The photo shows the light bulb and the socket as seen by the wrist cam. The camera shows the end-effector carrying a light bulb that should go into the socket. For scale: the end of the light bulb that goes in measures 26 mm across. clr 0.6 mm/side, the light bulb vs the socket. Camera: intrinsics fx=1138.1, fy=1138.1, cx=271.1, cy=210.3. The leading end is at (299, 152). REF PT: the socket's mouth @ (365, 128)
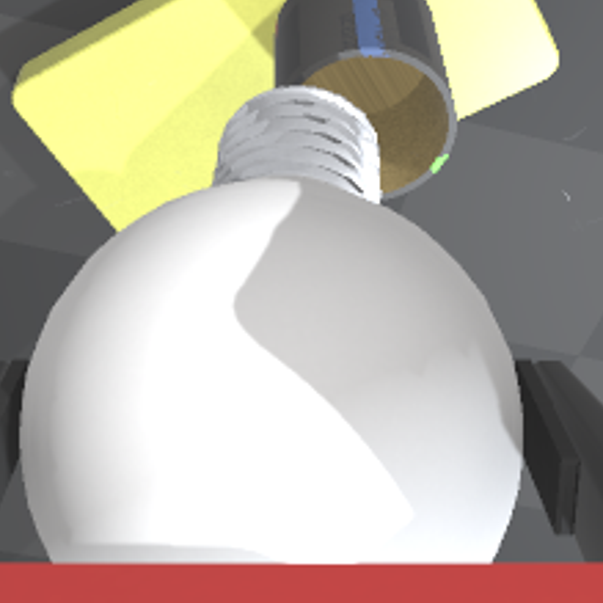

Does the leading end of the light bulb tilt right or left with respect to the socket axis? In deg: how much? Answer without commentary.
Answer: Right, 4°

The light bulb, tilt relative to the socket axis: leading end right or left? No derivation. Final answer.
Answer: Right

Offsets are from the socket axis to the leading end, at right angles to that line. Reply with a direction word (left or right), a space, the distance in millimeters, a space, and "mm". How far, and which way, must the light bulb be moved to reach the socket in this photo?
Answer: right 10.9 mm

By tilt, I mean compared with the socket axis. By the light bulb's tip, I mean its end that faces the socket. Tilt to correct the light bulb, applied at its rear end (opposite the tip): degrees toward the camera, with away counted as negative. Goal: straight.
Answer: -2°

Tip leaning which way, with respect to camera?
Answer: Away from the camera.

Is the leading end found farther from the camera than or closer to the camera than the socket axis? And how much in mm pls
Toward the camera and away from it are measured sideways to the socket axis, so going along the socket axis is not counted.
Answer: Closer, 1.6 mm

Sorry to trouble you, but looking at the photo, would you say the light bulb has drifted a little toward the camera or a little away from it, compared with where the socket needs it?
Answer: toward

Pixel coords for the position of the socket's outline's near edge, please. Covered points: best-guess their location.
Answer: (361, 56)

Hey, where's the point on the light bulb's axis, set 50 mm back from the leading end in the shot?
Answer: (277, 370)

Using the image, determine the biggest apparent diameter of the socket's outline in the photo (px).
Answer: 166 px

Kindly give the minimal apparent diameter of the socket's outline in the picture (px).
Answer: 139 px

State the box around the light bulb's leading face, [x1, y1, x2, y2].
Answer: [226, 87, 373, 212]

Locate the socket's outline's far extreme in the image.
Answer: (370, 195)

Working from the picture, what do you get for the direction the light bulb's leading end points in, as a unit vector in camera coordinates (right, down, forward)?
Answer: [0.08, -0.58, 0.81]

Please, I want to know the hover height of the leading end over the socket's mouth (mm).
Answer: 7.6 mm

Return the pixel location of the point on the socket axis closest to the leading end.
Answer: (369, 154)

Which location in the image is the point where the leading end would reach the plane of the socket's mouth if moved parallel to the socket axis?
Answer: (298, 126)
